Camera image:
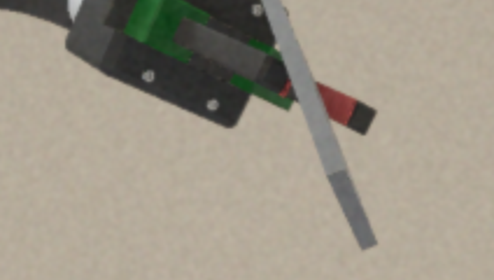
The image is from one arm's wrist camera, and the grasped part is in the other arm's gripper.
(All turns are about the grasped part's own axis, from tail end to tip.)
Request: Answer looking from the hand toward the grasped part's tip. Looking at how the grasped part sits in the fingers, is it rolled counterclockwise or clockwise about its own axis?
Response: counterclockwise
